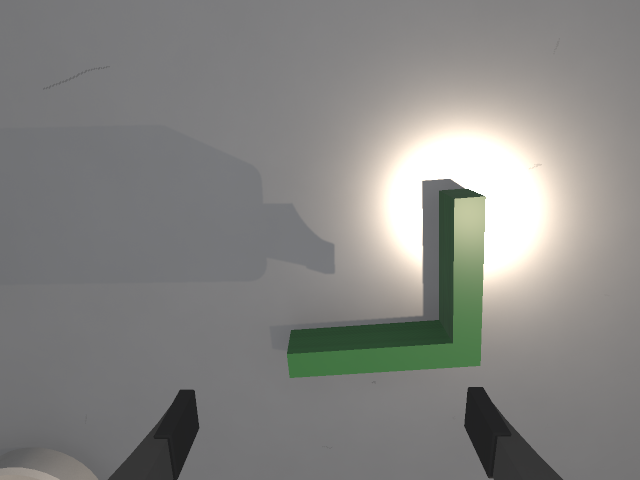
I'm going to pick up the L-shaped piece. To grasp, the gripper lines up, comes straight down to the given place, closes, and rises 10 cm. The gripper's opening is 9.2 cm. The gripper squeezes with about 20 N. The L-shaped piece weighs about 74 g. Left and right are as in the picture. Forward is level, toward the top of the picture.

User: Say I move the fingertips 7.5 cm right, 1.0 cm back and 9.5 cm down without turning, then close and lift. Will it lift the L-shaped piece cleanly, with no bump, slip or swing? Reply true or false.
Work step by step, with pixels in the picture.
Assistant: Open fingertips: (378, 312) and (538, 310)
Their height above the table: 1.4 cm
Way in: clear.
The fingers overlap it by 1.4 cm from their tips.
Width at the pads: 1.5 cm
Once gripped, the pads press on it head-on.
Weight: about 74 g
Center of mass: (413, 313), 2.7 cm horizontally from the middle of where it's gripped
The pads can hold that.
Answer: true
